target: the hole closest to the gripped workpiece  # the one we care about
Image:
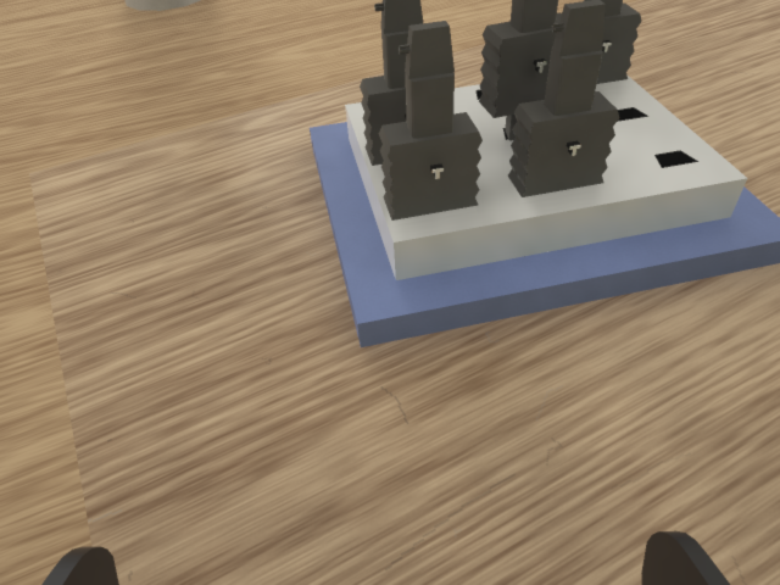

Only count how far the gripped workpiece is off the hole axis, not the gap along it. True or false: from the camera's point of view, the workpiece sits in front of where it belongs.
True
